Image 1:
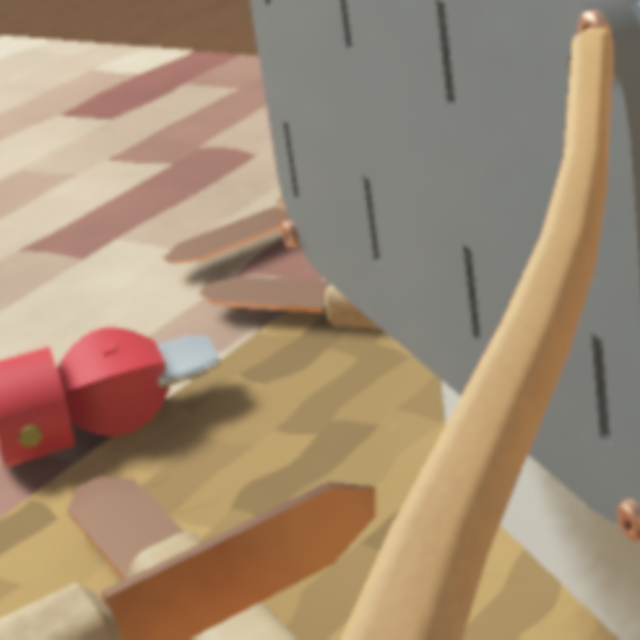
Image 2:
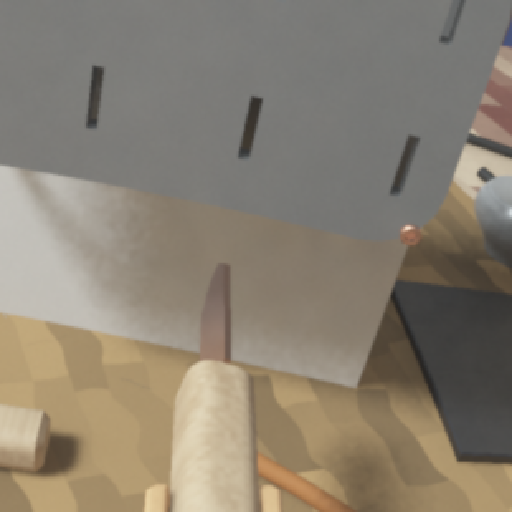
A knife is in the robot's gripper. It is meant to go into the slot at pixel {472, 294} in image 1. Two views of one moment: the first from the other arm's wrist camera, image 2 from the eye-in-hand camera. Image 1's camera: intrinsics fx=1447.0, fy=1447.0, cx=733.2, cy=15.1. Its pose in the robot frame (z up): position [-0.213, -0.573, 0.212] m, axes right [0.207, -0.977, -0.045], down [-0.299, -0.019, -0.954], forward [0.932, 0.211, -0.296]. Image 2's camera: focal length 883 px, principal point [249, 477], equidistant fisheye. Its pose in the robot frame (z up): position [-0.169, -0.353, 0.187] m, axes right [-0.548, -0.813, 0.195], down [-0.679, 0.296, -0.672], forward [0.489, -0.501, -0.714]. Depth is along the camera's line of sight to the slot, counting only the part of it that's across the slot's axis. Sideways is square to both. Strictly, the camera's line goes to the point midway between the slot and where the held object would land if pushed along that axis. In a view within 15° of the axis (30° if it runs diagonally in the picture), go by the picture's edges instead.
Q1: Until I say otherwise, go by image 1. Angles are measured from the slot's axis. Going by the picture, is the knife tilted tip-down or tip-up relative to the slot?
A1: tip-up
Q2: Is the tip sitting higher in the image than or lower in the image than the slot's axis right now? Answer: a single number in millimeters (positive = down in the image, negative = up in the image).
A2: +25.2
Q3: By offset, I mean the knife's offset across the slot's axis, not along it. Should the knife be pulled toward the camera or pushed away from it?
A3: pulled
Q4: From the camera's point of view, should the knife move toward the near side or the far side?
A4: Toward the near side.
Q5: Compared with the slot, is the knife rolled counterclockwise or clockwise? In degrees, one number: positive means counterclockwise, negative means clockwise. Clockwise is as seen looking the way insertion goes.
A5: -10.0
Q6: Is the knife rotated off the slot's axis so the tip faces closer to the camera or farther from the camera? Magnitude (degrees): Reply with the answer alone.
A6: 6.8° farther
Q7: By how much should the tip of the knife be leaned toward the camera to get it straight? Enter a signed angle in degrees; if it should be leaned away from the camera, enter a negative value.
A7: 6.8°
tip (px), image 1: [374, 501]
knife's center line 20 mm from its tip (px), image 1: [261, 558]
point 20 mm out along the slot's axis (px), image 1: [359, 336]
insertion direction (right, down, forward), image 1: [0.79, -0.22, 0.58]
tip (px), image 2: [215, 273]
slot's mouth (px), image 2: [250, 128]
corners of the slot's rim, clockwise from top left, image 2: [251, 95], [263, 98], [249, 160], [237, 158]
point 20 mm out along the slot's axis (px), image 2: [241, 162]
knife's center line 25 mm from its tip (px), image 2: [214, 333]
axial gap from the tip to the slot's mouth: 21.1 mm
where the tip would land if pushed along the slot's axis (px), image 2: [226, 230]
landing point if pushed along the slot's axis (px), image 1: [488, 450]
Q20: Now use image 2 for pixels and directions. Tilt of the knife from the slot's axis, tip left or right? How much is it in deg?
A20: 7.0° left
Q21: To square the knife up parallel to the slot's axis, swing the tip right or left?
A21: right
